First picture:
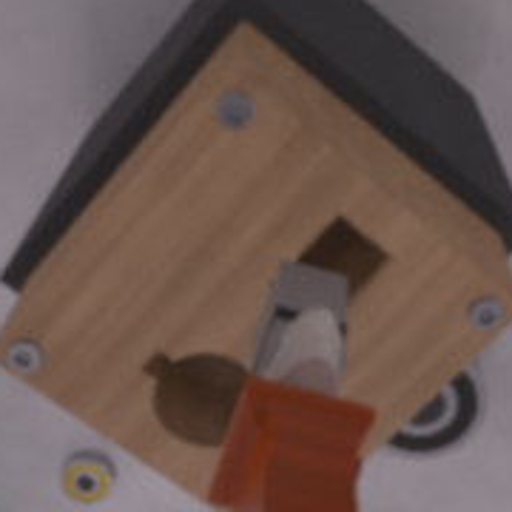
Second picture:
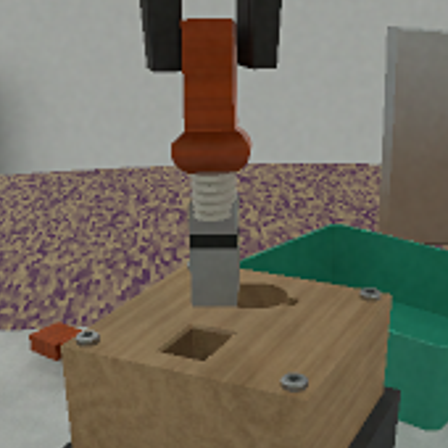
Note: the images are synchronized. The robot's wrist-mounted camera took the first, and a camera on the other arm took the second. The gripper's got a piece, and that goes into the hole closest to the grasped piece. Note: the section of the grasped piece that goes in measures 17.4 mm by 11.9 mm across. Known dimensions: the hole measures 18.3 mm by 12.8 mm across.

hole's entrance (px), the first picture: (332, 271)
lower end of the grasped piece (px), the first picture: (299, 305)
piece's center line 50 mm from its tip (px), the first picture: (286, 501)
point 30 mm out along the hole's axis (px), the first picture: (333, 351)
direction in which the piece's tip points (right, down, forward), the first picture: [0.02, -0.53, 0.85]
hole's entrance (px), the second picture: (197, 341)
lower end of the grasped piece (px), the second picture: (216, 298)
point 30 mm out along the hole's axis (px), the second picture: (194, 235)
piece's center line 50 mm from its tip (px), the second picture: (212, 110)
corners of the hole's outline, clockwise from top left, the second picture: (160, 350), (192, 324), (233, 332), (202, 359)
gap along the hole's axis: 11.5 mm
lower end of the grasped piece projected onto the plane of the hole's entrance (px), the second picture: (217, 337)
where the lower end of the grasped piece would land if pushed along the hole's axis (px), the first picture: (300, 277)
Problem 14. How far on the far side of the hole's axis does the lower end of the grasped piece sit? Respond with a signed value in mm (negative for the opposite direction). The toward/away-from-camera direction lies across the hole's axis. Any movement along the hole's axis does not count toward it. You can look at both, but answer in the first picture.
1.3
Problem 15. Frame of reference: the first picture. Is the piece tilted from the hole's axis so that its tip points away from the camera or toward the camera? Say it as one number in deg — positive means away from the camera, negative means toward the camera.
-6.1
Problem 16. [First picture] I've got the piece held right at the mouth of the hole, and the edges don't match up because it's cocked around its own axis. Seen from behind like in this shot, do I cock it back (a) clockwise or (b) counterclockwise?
a
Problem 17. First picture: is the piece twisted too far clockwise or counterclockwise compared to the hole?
counterclockwise
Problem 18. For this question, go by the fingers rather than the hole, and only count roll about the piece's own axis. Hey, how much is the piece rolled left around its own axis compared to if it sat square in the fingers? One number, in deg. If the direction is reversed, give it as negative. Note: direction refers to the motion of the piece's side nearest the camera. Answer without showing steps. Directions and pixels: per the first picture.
-15.5
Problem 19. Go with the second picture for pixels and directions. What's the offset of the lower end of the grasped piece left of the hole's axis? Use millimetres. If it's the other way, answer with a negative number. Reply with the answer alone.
-5.4
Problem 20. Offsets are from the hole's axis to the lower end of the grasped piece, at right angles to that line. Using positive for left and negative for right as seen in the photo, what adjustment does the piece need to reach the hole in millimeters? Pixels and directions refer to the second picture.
+5.4 mm
